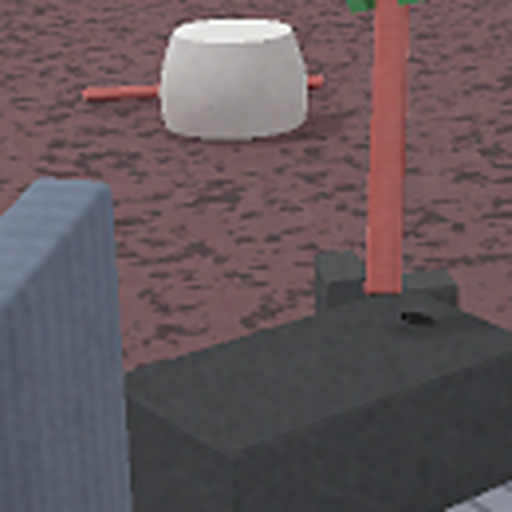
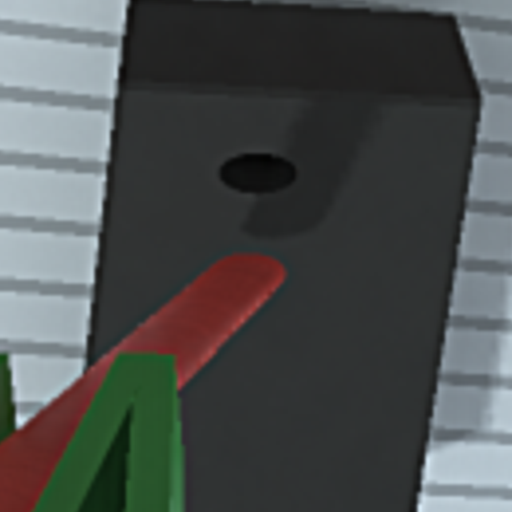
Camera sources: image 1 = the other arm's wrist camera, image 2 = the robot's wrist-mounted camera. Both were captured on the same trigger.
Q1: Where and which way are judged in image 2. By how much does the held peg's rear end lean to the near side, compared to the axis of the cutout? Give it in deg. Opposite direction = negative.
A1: +19
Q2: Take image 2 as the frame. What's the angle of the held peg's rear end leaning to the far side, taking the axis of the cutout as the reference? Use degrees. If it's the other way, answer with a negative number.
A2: -19
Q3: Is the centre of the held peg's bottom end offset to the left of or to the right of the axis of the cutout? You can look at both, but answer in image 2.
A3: Left
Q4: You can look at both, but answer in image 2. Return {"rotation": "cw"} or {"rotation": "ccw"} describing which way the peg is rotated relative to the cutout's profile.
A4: {"rotation": "ccw"}
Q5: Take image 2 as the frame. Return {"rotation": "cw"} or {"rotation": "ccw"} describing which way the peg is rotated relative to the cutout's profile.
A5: {"rotation": "ccw"}
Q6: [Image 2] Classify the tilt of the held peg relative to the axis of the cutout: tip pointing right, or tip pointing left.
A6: Right
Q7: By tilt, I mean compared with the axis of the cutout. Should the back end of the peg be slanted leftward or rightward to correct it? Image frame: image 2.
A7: It should be slanted rightward.
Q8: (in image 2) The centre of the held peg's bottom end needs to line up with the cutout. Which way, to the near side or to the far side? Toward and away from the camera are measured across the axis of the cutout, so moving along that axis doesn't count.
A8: Near side
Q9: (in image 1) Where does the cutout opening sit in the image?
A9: (417, 319)
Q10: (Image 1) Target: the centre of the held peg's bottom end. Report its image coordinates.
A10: (382, 294)
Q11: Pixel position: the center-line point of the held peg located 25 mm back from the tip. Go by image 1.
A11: (387, 159)
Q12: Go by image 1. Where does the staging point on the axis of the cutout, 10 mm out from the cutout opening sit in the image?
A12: (417, 269)
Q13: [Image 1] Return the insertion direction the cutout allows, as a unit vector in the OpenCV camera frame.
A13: [-0.02, 0.97, 0.24]
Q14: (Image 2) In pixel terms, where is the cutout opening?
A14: (257, 173)
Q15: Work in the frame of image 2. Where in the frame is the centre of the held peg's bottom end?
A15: (248, 273)
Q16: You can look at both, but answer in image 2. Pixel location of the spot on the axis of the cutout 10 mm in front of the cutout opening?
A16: (259, 219)
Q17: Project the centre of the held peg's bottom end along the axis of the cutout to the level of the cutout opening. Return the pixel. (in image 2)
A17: (247, 239)
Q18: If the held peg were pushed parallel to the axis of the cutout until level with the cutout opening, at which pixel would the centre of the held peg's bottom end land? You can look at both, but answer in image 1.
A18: (383, 330)
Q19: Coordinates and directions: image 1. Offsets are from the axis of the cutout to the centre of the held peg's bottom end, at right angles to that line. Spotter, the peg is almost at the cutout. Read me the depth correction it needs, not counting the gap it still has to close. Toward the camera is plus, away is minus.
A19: -4.8 mm
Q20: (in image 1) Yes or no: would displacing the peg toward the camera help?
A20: No
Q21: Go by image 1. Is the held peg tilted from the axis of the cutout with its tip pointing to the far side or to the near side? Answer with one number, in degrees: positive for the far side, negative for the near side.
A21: -23
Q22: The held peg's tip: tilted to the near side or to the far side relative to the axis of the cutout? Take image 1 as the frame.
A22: Near side
